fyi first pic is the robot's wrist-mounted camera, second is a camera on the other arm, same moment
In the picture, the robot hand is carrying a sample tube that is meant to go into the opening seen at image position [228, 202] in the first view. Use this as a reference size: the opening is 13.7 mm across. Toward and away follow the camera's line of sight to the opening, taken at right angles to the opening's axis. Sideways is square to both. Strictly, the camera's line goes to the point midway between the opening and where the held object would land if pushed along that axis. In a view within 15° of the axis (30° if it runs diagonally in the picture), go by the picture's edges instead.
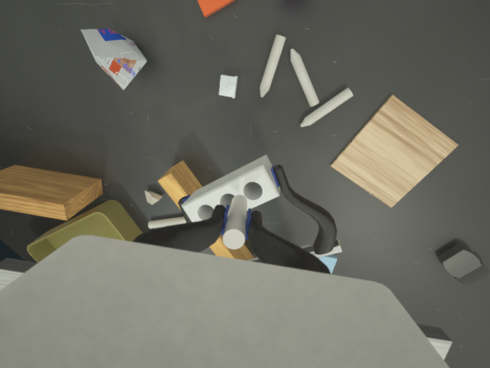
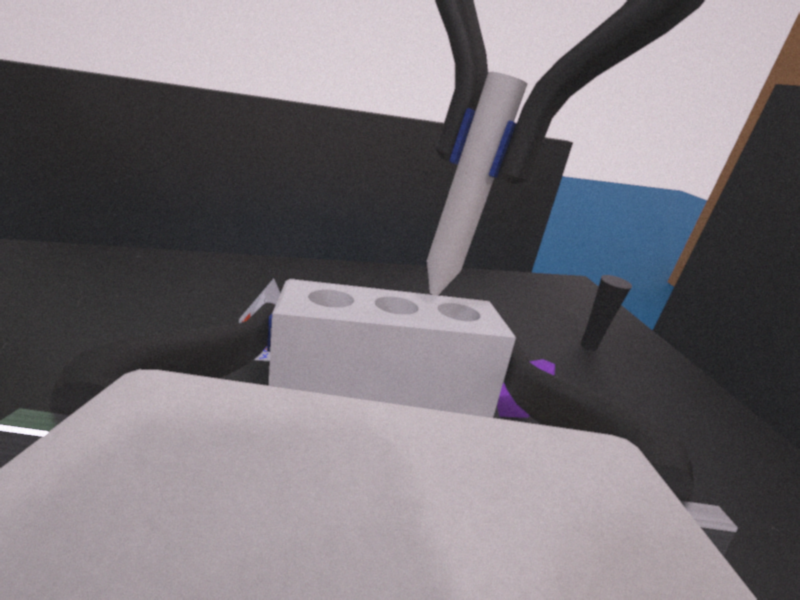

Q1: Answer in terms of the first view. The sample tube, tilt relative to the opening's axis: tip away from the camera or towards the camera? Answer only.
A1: away
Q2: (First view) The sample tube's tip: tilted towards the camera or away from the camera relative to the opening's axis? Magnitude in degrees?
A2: away, 5°
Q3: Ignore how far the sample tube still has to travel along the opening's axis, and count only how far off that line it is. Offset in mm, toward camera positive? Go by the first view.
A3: 9.5 mm
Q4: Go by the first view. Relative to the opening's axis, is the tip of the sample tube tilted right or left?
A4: left
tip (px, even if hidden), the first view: (240, 197)
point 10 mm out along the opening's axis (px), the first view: (225, 207)
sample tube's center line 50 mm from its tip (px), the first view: (235, 228)
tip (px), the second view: (434, 293)
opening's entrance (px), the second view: (396, 305)
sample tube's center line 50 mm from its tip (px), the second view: (492, 124)
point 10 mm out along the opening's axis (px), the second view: (401, 274)
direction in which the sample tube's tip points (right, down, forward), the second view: [-0.28, 0.89, 0.36]
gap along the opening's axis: 4.8 mm
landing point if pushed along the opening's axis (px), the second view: (431, 307)
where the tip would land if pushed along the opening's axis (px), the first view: (241, 195)
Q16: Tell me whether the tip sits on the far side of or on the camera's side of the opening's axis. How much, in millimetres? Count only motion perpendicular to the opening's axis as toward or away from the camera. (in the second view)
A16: far side, 3.0 mm
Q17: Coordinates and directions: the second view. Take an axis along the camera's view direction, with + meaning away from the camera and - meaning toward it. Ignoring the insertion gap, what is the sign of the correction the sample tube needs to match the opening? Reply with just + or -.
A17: -
